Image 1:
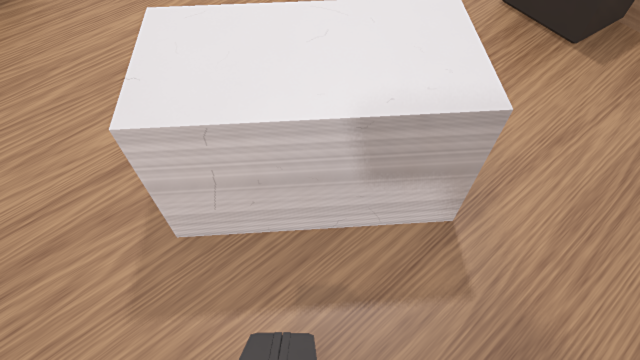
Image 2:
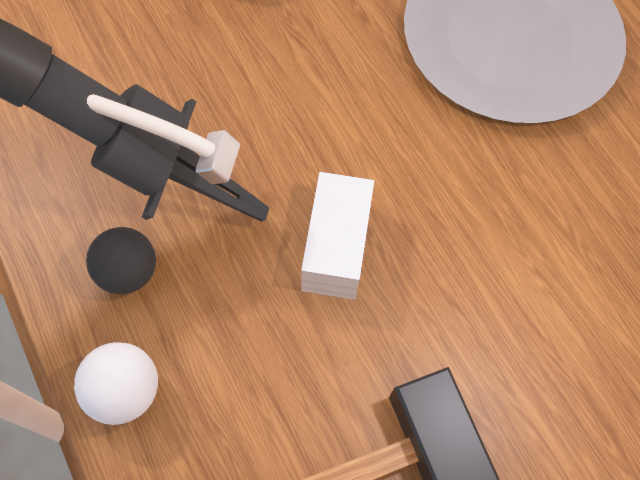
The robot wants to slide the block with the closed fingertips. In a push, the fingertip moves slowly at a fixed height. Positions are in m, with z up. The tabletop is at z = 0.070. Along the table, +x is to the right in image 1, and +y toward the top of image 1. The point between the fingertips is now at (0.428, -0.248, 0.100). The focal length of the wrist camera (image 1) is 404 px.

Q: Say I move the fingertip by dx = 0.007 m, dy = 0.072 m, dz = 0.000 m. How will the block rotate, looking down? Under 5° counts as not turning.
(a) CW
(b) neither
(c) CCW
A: b

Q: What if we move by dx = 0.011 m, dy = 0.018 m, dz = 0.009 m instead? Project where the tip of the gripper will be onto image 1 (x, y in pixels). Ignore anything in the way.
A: (324, 261)
